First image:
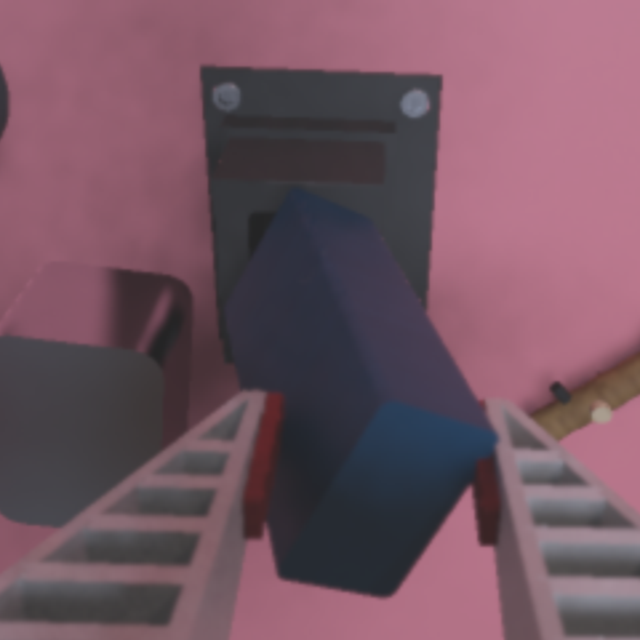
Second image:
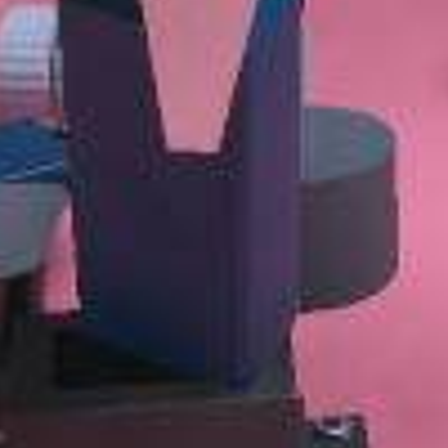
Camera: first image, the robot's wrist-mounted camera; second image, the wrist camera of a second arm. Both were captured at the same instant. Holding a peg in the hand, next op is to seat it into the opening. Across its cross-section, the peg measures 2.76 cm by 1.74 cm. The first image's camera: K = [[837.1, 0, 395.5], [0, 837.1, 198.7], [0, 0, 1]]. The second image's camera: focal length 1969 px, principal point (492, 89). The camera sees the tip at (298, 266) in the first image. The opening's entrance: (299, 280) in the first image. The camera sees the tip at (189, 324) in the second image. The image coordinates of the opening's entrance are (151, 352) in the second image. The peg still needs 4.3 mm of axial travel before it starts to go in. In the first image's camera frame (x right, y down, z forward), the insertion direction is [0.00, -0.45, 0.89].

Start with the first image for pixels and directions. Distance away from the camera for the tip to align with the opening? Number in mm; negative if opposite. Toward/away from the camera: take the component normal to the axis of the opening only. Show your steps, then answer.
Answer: The first image: tip at (298, 266), opening at (299, 280)
The second image: tip at (189, 324), opening at (151, 352)
Let g be the gap along the axis, d the offset away from the first image's camera, and s the offset to the right in the first image
s ≈ -0.6 mm
In the first image it looks -2.4 mm out along the axis: 0.55 g + 0.84 d = -2.4
In the second image it looks 3.4 mm out along the axis: 0.88 g + 0.11 d - 0.47 s = 3.4
Solving: g = 4.2 mm, d = -5.6 mm
=> 5.6
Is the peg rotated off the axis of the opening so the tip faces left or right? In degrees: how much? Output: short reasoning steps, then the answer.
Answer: Tip at (298, 266)
50 mm back along its center line: (368, 452)
If it were straight, that would be at (257, 471)
The difference has a component of 105.4 px right
At about 7.75 px/mm, that's 105.4 / 7.75 = 13.6 mm
Its rear end leans asin(13.6 / 50) = 16° that way, so its tip points left
=> 16 degrees left
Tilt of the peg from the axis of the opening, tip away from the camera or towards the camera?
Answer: away
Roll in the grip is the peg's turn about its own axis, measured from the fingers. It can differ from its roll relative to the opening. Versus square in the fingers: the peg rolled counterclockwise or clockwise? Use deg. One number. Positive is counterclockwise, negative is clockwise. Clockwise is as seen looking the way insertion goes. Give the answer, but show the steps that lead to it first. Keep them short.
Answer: Across its tip, its midline runs from (263, 327) to (335, 203)
Square in the fingers, that would run from (299, 330) to (297, 197)
So it's rolled about 29° clockwise
=> -29
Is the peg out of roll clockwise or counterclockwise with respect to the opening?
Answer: clockwise
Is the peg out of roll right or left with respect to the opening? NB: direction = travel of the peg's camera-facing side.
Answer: right
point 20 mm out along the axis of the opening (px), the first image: (286, 344)
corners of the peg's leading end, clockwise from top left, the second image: (135, 260), (300, 316), (246, 394), (75, 333)
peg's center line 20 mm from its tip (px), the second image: (186, 222)
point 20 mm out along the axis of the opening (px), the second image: (142, 229)
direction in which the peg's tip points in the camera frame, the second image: [-0.08, 0.79, 0.61]
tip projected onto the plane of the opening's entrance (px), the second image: (190, 350)
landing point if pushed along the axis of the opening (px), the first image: (301, 254)
